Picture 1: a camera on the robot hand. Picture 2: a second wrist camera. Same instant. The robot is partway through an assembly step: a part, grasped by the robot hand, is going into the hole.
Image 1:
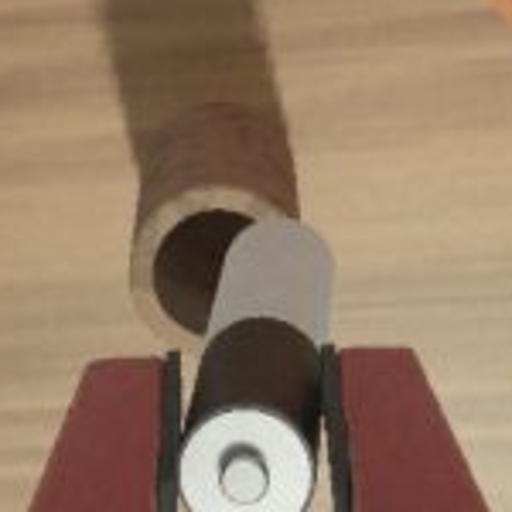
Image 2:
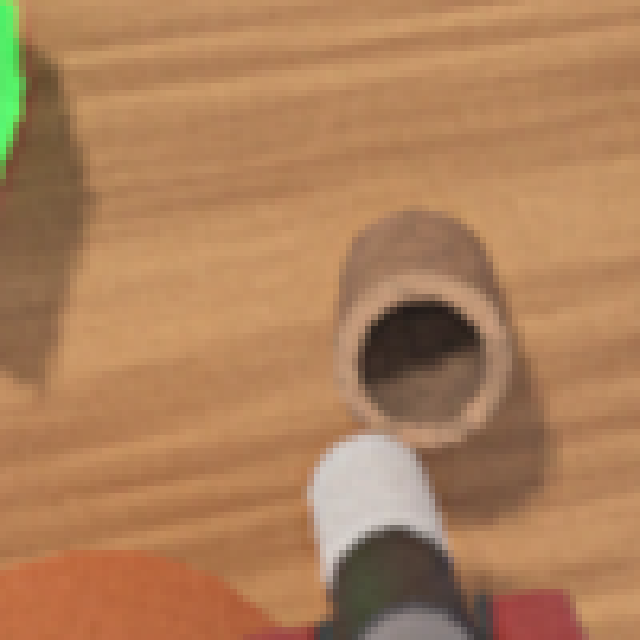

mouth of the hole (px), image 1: (217, 273)
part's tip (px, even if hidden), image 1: (280, 272)
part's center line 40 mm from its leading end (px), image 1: (249, 451)
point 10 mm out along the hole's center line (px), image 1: (216, 307)
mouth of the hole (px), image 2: (422, 362)
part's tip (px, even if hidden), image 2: (368, 490)
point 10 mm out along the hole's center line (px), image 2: (424, 389)
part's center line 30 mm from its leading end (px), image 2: (397, 607)
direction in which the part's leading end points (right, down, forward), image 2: [-0.13, -0.04, 0.99]
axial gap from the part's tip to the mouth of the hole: 19 mm
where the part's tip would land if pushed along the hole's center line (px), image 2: (369, 430)
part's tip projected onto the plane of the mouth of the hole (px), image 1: (276, 211)
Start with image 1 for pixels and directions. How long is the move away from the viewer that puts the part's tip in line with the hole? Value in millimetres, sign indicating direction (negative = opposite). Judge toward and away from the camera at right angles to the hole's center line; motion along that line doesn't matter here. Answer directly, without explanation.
6
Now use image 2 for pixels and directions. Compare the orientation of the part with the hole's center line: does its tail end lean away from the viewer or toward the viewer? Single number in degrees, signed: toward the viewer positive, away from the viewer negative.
1
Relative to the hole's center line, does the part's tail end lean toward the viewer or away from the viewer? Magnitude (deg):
toward, 1 deg
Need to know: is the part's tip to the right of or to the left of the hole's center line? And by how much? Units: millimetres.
left, 5 mm
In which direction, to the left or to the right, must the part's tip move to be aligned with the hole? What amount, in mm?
right, 5 mm
